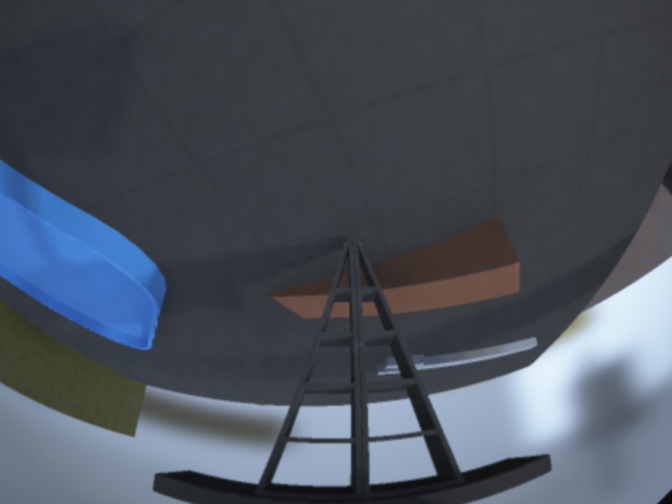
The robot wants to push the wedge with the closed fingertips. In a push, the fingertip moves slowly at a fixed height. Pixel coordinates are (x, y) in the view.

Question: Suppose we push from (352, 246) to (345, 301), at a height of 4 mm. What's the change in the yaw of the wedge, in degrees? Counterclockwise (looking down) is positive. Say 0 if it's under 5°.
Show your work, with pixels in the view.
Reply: In the view, it goes mostly down.
The center of mass is at (419, 283). Projected to the push's height, it's at (417, 276).
The push's line passes left of the center of mass.
Pushing down, left of the center of mass, turns it counterclockwise.
Answer: 22
